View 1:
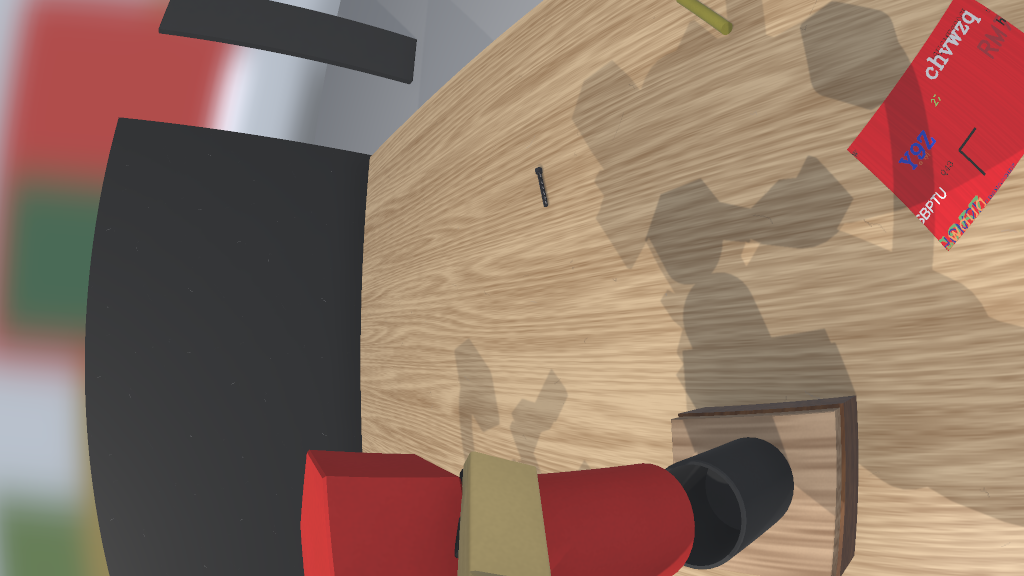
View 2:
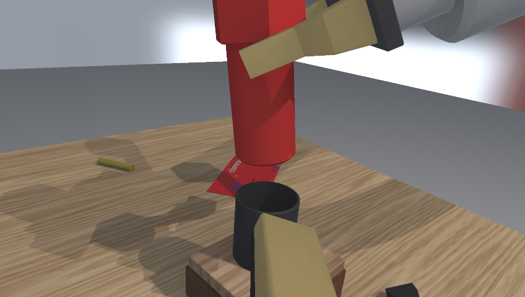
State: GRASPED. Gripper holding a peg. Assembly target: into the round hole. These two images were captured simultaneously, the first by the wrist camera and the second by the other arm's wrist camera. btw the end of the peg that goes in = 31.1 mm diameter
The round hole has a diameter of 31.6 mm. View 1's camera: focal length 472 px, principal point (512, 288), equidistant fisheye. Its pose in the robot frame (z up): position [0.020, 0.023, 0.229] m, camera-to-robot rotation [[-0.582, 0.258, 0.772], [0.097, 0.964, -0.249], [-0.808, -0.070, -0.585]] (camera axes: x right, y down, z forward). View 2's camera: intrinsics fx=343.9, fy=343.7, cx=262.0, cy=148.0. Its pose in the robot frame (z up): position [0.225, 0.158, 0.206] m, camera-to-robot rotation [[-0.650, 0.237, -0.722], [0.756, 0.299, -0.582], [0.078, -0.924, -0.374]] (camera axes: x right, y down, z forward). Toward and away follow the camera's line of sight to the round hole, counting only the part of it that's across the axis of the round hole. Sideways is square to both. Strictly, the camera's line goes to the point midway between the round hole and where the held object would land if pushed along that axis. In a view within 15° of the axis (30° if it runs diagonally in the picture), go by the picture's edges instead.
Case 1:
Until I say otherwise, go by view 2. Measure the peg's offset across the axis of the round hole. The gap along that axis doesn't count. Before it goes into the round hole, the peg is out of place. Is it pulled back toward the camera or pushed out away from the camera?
Pushed out
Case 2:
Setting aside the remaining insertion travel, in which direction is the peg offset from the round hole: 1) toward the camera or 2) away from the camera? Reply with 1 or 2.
2
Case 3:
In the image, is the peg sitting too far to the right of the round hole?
No
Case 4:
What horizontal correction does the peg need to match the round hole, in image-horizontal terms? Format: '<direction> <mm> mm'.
right 3.2 mm
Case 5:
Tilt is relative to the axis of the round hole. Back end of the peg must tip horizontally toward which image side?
Right
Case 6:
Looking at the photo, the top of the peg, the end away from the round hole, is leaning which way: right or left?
left
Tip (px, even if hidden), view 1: (651, 521)
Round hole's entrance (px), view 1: (693, 516)
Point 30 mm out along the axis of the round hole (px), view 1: (626, 549)
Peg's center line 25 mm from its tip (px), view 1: (573, 539)
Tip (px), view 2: (265, 155)
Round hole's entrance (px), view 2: (268, 195)
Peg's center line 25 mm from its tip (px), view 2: (263, 108)
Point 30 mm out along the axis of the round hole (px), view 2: (273, 143)
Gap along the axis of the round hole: 21.2 mm
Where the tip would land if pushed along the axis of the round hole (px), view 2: (262, 191)
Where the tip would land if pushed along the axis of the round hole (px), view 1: (695, 500)
